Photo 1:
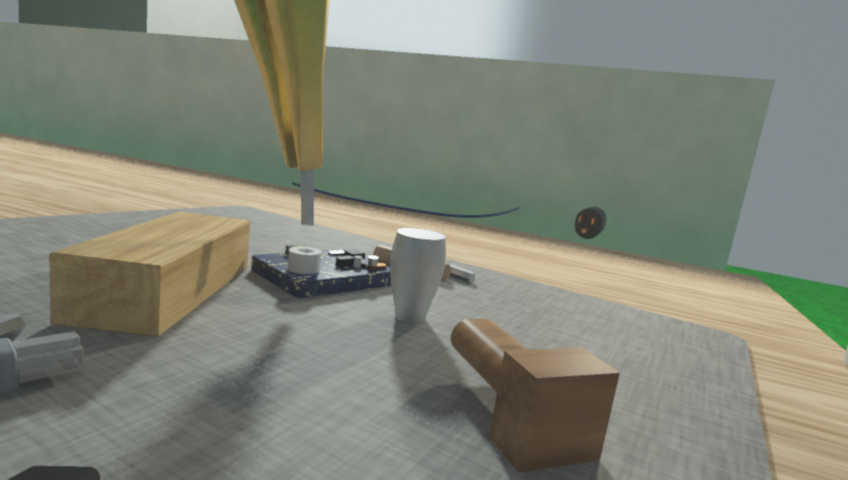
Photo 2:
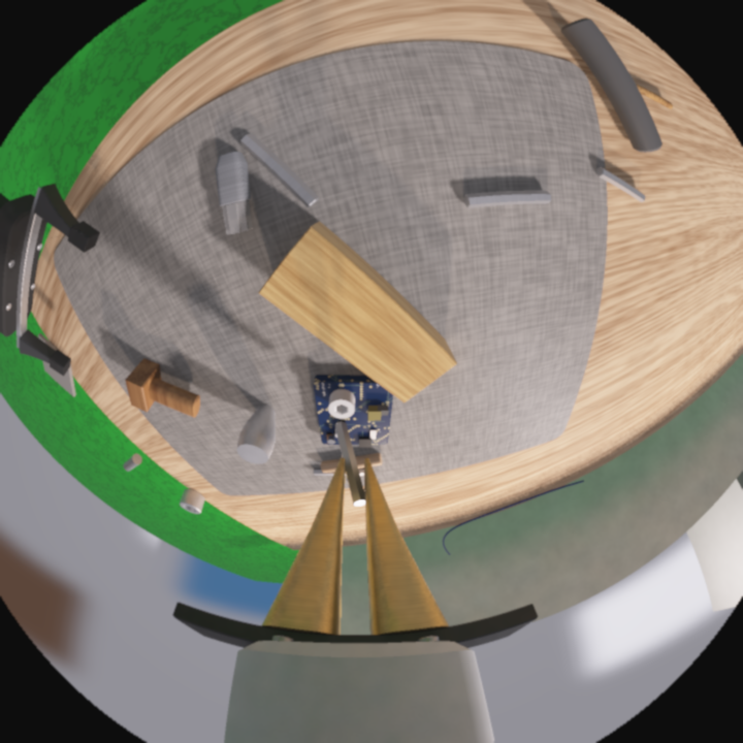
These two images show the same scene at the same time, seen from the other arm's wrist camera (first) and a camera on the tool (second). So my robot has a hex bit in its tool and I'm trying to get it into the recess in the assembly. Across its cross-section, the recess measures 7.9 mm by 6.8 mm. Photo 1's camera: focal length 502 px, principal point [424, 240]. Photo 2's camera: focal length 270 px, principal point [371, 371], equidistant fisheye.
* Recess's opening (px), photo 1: [305, 250]
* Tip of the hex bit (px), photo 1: [307, 225]
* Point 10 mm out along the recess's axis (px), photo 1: [307, 231]
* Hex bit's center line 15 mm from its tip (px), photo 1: [307, 195]
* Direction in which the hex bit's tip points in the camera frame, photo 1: [0.01, 1.00, 0.03]
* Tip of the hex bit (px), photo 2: [340, 425]
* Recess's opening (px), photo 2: [341, 409]
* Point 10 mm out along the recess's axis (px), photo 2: [340, 421]
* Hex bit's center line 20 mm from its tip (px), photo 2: [347, 453]
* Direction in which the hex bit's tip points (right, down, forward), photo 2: [-0.25, -0.60, 0.76]
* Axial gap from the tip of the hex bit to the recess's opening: 13 mm
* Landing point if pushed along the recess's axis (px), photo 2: [341, 409]
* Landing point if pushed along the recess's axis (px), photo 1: [305, 250]
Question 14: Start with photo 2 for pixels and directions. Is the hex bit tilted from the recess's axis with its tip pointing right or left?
Left
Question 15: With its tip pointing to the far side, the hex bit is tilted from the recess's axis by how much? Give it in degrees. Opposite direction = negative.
0
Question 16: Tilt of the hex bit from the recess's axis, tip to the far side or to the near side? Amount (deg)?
0 deg
